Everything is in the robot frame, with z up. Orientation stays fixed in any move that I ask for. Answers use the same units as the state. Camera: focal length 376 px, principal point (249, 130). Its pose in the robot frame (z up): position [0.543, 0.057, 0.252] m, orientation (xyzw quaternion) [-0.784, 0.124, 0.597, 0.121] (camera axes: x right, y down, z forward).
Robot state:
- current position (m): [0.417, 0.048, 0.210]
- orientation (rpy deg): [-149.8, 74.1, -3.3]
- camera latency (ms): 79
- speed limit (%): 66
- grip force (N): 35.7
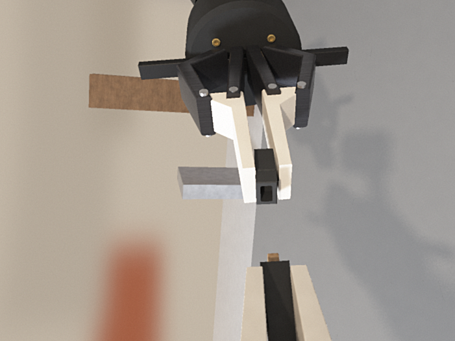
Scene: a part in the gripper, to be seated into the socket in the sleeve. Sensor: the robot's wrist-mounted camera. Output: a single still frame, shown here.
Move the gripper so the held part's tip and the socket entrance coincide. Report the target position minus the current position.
[-0.009, 0.025, -0.002]
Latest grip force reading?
35.7 N
